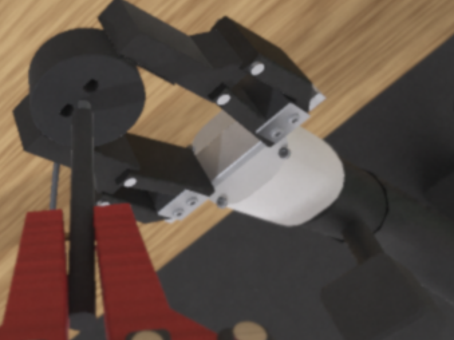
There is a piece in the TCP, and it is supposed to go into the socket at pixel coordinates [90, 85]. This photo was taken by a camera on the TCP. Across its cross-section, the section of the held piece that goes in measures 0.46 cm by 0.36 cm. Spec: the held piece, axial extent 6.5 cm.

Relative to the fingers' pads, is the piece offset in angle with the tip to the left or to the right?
right
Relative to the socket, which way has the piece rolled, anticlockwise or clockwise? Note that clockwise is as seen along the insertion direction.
anticlockwise
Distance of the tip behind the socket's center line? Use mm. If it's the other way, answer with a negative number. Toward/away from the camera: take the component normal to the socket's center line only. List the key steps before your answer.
Tip at [82, 105], socket at [90, 85]
Gap along the axis ≈ 0.5 mm
Pushed straight in, it lands at [82, 104]
Its miss has a component of 16.3 px away from the viewer
Scale that way ≈ 2.67 px/mm
Offset = 16.3 / 2.67 = 6.1 mm
Final answer: +6.1
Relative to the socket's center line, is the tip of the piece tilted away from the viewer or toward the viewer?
toward
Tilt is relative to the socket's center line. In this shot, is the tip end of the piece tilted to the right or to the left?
It's tilted to the right.
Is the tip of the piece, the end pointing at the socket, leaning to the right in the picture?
Yes
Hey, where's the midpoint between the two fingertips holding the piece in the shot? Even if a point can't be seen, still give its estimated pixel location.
[79, 231]
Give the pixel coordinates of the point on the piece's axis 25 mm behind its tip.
[82, 169]
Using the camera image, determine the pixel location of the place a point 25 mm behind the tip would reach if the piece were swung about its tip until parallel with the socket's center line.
[94, 163]
